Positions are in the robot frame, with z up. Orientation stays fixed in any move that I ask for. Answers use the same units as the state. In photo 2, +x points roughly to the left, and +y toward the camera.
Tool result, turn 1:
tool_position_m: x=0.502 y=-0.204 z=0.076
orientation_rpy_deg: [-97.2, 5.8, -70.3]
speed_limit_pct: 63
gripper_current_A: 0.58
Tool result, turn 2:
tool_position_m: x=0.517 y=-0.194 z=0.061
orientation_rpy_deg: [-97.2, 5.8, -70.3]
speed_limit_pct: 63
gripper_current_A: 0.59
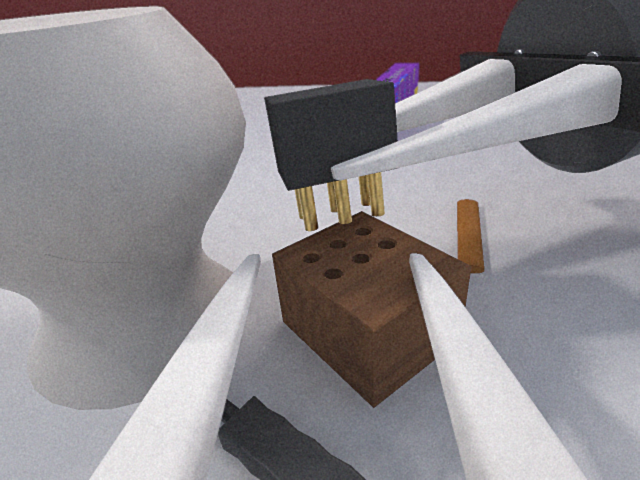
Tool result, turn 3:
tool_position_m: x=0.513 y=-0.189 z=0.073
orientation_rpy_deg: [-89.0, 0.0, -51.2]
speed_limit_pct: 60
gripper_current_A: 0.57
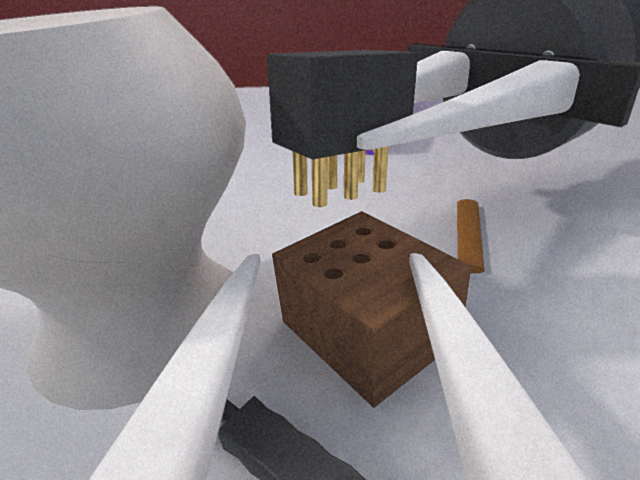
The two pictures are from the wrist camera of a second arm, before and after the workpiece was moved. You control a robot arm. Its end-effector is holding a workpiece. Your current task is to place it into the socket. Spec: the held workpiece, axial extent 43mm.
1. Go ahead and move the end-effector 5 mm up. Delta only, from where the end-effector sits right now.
x=0.000 y=0.000 z=0.005
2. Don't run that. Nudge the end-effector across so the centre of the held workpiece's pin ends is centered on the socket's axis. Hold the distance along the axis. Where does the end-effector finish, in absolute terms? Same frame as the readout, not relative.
x=0.511 y=-0.180 z=0.073
